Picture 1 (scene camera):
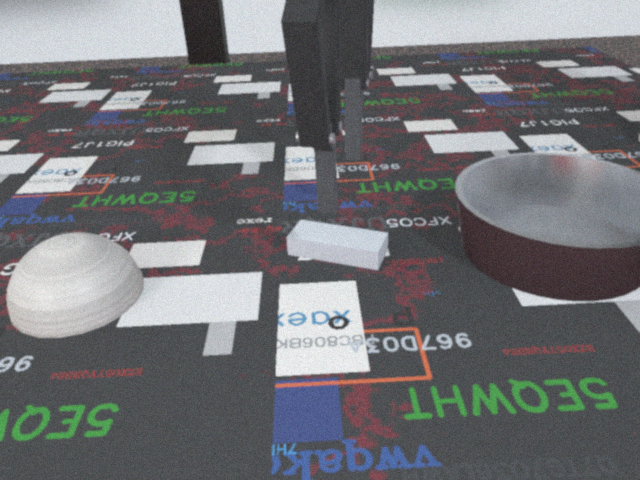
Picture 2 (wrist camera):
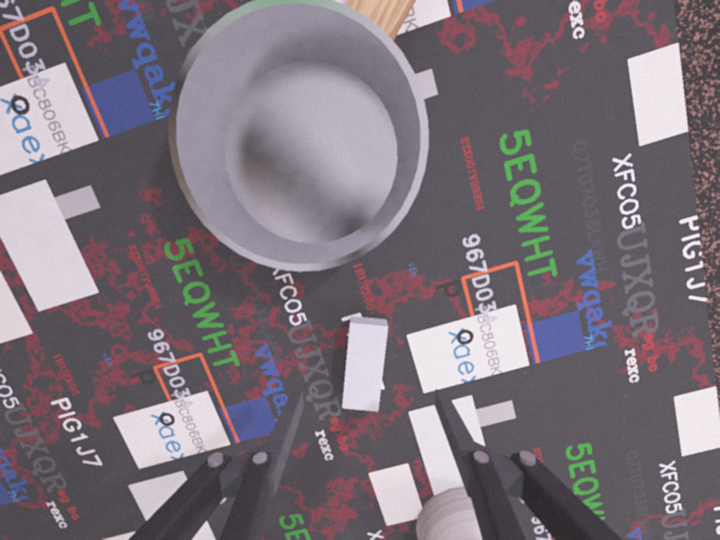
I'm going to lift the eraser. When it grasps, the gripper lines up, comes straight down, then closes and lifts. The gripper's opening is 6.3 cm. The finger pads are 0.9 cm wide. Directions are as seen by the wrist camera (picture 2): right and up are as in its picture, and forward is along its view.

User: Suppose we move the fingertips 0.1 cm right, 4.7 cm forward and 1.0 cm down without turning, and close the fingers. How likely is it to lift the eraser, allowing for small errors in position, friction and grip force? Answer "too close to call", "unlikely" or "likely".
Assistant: likely

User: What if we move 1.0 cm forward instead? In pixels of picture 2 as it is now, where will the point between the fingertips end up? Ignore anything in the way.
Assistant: (368, 389)

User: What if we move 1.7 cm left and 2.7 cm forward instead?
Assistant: (337, 378)

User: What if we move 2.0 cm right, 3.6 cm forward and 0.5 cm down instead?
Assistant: (401, 381)

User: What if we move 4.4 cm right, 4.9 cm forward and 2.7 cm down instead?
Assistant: (435, 407)

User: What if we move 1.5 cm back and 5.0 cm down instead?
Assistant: (369, 530)

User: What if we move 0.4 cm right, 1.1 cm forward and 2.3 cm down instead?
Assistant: (376, 433)

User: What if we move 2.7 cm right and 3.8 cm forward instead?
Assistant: (411, 371)

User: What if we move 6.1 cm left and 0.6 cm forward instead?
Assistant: (245, 393)
